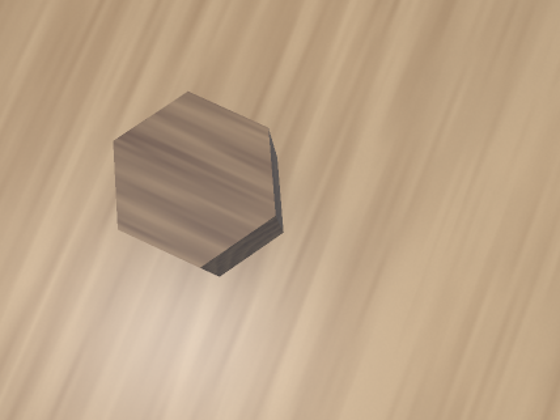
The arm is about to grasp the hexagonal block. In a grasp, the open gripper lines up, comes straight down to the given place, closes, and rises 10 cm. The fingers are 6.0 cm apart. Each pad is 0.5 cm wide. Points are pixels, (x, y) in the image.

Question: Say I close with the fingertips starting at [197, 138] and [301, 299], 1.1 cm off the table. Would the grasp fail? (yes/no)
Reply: yes
